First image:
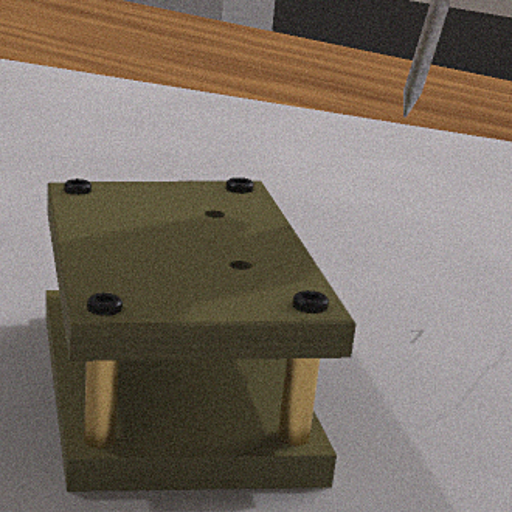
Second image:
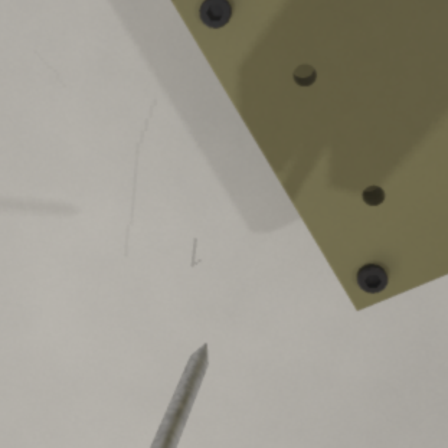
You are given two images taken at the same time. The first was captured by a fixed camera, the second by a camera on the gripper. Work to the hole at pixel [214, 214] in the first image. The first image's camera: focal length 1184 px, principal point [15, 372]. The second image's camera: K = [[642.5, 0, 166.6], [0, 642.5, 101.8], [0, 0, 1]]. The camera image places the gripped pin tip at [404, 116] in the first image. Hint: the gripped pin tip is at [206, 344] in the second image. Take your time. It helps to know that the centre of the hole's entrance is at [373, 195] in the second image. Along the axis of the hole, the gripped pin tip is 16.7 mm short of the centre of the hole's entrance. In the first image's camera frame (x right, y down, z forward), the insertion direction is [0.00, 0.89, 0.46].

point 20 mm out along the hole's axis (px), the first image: [223, 104]
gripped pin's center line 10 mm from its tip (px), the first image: [421, 62]
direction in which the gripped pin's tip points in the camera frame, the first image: [-0.11, 0.83, 0.55]
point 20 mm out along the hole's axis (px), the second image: [395, 255]
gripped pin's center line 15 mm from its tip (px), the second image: [179, 407]
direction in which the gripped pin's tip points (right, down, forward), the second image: [0.30, -0.24, 0.92]
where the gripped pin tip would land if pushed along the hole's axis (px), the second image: [214, 286]
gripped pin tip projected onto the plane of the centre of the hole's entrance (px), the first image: [390, 206]

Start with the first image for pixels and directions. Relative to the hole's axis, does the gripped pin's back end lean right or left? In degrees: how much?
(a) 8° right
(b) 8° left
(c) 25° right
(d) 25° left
a

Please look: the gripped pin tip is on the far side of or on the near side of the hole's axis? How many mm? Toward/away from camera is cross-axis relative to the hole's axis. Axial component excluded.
12 mm to the far side

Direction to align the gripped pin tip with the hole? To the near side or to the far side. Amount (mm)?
12 mm to the near side

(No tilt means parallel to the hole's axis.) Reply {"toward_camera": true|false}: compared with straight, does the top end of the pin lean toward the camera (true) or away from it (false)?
{"toward_camera": true}

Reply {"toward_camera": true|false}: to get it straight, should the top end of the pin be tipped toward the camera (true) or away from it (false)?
{"toward_camera": false}

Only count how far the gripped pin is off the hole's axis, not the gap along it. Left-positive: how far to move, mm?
31 mm

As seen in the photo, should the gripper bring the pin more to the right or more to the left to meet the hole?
It should bring it more to the left.
